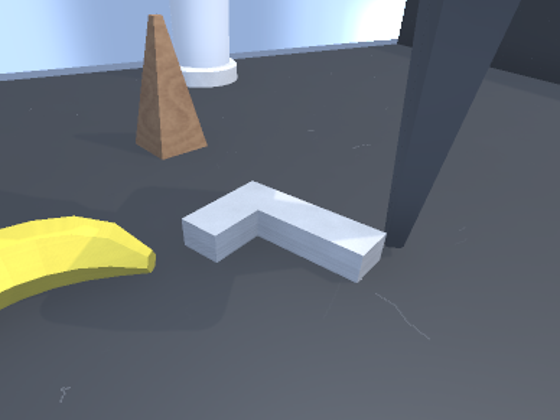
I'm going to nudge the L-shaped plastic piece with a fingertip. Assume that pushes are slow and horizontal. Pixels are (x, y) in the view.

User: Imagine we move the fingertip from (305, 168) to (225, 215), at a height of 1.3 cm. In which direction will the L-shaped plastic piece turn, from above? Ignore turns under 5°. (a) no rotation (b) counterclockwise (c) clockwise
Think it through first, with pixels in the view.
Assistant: In the view, it goes mostly left.
The center of mass is at (277, 226). Projected to the push's height, it's at (278, 220).
The push's line passes above the center of mass.
Pushing left, above the center of mass, turns it counterclockwise.
Answer: b
